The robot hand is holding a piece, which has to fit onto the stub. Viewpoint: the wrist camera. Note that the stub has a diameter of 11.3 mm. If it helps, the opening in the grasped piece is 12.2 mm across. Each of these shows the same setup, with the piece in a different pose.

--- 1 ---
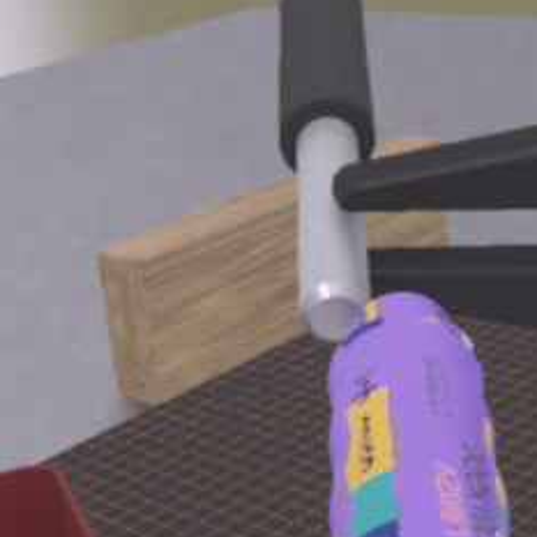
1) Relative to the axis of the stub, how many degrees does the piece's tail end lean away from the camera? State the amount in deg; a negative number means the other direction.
-6
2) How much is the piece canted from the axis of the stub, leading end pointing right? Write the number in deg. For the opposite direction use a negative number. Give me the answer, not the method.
+1
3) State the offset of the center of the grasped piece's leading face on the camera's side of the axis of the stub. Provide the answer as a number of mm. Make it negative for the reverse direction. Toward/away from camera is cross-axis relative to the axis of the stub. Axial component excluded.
-2
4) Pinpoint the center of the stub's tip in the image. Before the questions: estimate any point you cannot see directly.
x=335, y=318
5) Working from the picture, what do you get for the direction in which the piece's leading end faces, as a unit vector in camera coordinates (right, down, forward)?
[0.06, -0.54, 0.84]

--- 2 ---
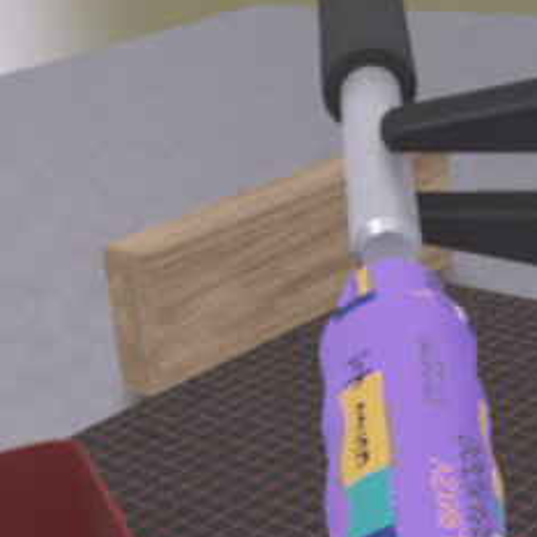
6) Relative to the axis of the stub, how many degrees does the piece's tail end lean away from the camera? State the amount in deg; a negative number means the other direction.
0
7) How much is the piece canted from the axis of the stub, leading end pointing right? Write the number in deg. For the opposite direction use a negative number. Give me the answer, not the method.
0
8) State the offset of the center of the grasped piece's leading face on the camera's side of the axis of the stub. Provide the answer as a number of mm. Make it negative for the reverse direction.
0
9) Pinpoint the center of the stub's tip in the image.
x=387, y=253
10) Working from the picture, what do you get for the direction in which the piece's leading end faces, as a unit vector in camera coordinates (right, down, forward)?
[0.04, -0.62, 0.78]

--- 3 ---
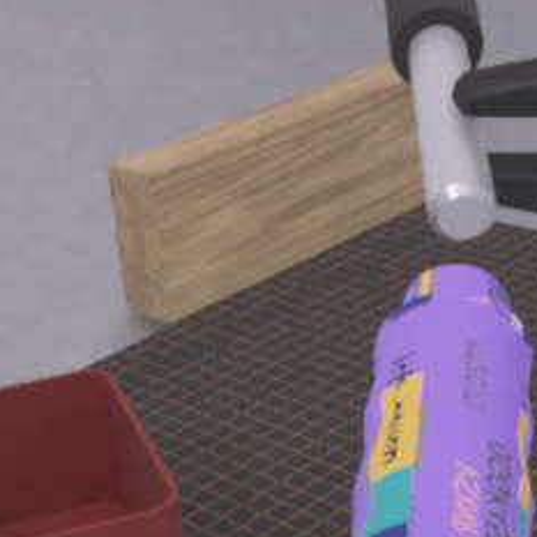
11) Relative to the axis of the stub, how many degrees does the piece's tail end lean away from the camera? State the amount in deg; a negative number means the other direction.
-5
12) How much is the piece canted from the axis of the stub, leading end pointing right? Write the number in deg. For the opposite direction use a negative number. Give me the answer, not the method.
+6
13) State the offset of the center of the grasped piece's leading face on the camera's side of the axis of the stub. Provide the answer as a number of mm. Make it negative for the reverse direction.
+2
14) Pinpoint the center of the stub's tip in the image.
x=462, y=217
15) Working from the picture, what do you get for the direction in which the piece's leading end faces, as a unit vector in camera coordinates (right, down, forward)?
[0.17, -0.61, 0.77]

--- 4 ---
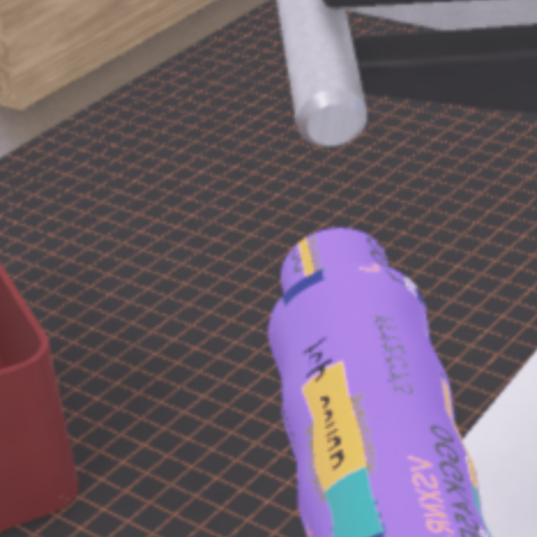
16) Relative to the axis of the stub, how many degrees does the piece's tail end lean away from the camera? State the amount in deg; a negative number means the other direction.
-7
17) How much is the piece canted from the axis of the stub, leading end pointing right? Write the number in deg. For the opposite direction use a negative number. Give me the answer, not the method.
-3
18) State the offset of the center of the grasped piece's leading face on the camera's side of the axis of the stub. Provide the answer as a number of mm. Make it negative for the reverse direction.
-2
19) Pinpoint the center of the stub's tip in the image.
x=333, y=125
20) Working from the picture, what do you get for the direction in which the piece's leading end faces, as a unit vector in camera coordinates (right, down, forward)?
[-0.09, -0.69, 0.72]

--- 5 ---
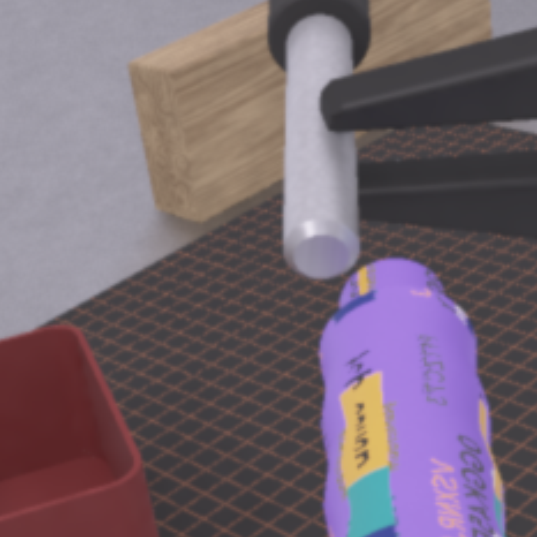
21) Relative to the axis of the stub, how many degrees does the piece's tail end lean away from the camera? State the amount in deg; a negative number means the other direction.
-8
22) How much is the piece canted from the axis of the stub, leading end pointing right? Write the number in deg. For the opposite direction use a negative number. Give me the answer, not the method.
-1
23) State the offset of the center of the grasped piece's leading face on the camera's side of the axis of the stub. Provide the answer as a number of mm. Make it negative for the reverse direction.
-9
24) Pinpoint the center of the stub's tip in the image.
x=321, y=256
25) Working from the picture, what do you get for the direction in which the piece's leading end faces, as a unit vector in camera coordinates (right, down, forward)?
[0.04, -0.62, 0.78]

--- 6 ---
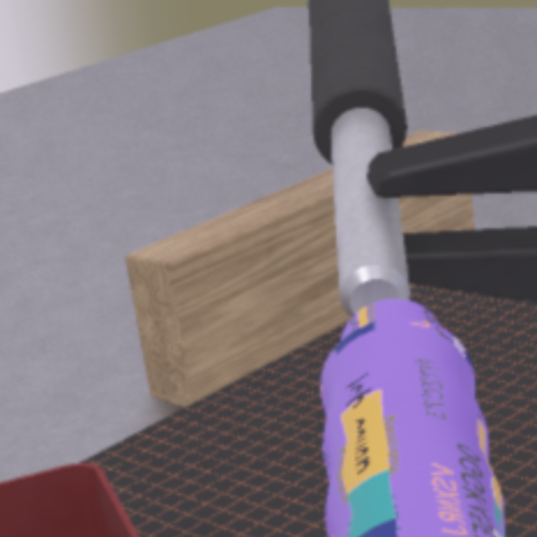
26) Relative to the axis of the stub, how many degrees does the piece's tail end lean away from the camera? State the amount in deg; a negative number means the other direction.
-7
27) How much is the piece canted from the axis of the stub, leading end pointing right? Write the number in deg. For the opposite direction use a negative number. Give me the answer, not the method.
-1
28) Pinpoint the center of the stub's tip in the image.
x=375, y=300
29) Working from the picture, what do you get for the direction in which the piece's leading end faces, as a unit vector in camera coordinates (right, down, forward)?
[0.04, -0.53, 0.85]

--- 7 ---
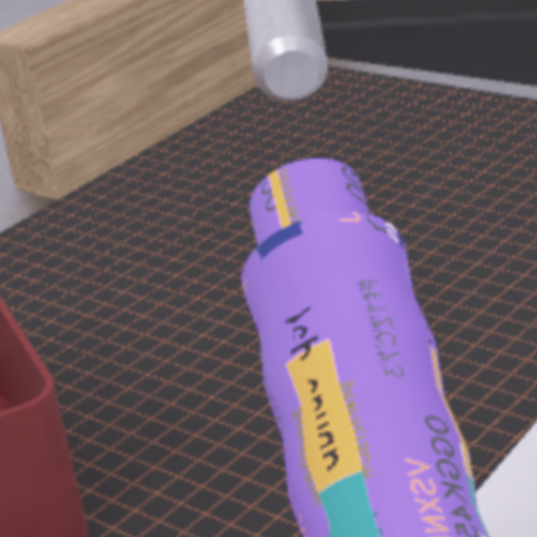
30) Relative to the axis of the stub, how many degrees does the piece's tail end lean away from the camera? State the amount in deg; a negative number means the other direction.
+11
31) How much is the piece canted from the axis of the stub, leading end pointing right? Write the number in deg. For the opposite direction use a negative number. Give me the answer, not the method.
-4
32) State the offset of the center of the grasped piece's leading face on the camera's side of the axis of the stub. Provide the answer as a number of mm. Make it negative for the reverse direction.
-3
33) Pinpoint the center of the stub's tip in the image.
x=291, y=74
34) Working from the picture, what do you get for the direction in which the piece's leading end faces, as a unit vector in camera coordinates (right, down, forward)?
[-0.16, -0.83, 0.53]

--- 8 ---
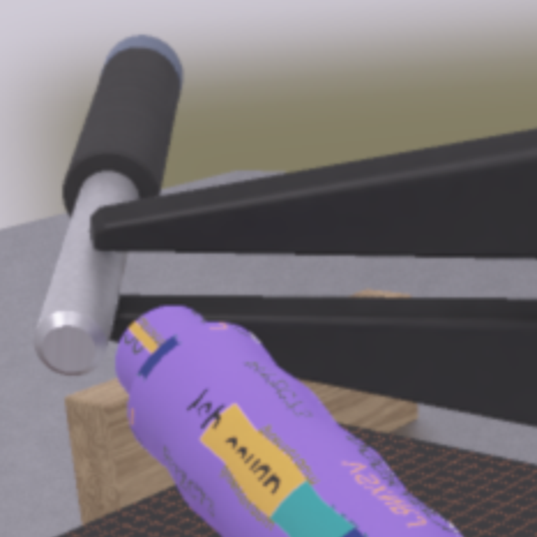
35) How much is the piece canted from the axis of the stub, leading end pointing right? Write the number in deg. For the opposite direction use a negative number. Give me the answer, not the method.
-28
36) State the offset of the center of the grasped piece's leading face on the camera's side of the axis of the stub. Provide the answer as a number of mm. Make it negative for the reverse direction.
+5
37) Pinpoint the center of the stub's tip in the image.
x=69, y=348
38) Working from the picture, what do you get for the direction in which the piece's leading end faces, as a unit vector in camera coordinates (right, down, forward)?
[-0.44, -0.49, 0.75]
